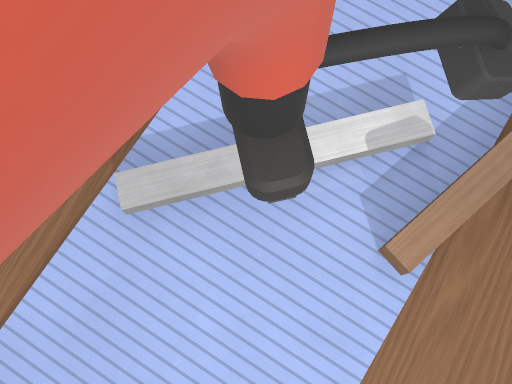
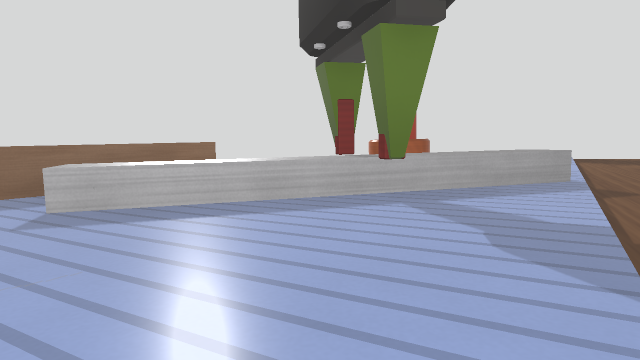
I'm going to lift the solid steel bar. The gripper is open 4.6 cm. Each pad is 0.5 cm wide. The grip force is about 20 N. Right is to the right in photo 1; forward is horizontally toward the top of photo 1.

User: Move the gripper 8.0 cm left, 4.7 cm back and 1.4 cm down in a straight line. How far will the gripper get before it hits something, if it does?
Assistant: About 5.4 cm
